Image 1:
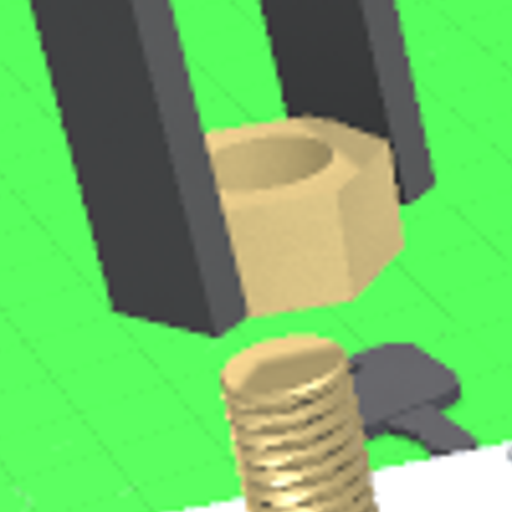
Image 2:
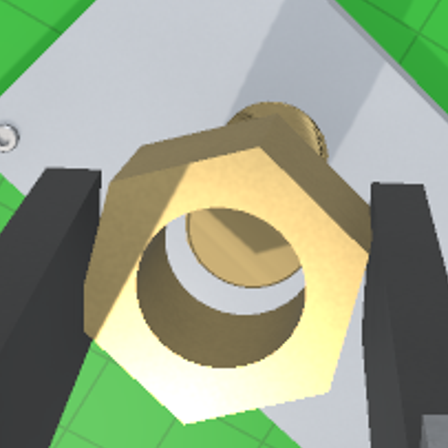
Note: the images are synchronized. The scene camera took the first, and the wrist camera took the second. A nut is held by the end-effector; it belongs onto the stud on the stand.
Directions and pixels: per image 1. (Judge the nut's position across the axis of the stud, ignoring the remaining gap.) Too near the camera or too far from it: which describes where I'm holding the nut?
Too near the camera.
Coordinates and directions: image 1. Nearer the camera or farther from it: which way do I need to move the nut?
Farther from it.
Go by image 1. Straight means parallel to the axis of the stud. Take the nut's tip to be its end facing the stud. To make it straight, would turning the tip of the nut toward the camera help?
No
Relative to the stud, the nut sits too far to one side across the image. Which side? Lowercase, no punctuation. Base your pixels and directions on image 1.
right
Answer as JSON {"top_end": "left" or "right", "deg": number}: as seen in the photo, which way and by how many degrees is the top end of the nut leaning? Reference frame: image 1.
{"top_end": "right", "deg": 2}
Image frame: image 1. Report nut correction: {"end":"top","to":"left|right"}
{"end":"top","to":"left"}
